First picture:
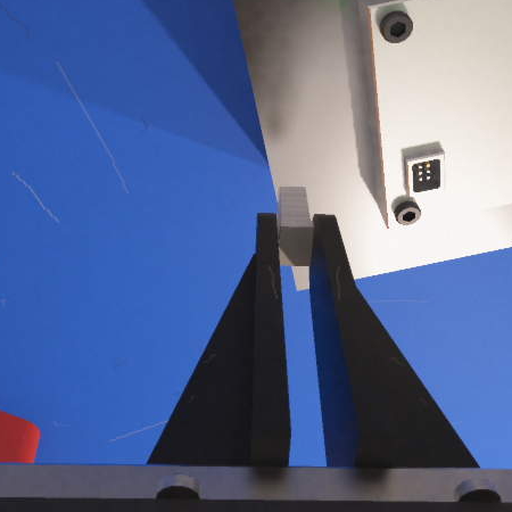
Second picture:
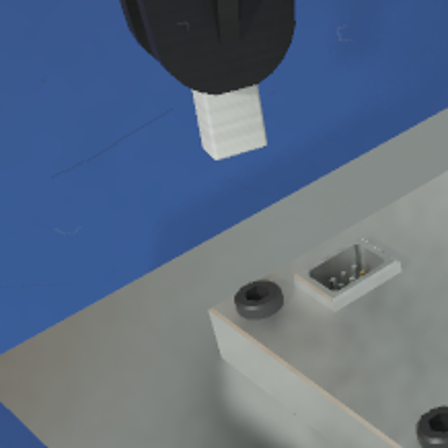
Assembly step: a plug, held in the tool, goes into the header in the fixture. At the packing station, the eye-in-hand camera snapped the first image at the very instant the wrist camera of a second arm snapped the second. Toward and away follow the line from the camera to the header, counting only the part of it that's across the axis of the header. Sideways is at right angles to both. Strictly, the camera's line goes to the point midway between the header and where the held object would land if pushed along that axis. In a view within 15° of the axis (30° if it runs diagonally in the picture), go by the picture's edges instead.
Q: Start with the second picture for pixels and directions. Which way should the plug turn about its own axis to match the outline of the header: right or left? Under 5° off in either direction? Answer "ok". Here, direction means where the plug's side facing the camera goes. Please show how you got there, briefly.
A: Across its tip, its midline runs from x=208, y=154 to x=261, y=139
Matched to the header, that would run from x=211, y=156 to x=258, y=137
So it's rolled about 13° left
So: right

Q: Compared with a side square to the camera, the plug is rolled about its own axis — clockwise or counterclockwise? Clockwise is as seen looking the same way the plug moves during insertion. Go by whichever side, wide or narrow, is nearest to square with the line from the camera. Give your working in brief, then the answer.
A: Across its tip, its midline runs from x=208, y=154 to x=261, y=139
Square to the camera, that would run from x=207, y=151 to x=263, y=142
So it's rolled about 16° counterclockwise
So: counterclockwise

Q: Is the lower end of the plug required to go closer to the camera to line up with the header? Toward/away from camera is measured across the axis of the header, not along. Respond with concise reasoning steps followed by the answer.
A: The second picture: tip at x=235, y=147, header at x=346, y=267
The first picture: tip at x=291, y=201, header at x=426, y=176
Let g be the gap along the axis, d the offset away from the second picture's camera, and s the offset to the right in the second picture
s ≈ -12.2 mm
In the second picture it looks 22.4 mm out along the axis: 0.81 g + 0.58 d + 0.02 s = 22.4
In the first picture it looks -8.9 mm out along the axis: 0.69 g - 0.55 d - 0.47 s = -8.9
Solving: g = 4.7 mm, d = 32.5 mm
So: yes

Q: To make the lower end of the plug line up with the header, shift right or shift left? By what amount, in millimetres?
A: 12.2 mm right

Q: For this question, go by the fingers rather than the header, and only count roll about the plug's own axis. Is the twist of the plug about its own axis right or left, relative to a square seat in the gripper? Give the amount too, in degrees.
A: 0°
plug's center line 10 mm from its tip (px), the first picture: x=293, y=227
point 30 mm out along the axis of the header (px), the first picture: x=477, y=266
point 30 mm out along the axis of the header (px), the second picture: x=308, y=88
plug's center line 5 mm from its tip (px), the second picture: x=230, y=118
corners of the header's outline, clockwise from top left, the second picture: x=304, y=273, x=357, y=242, x=387, y=261, x=334, y=292
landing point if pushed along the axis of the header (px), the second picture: x=241, y=171
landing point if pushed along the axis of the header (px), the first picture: x=288, y=189

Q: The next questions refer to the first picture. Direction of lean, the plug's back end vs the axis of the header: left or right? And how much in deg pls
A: 3° left

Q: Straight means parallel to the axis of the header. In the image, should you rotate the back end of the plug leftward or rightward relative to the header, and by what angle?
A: Rightward, 3°
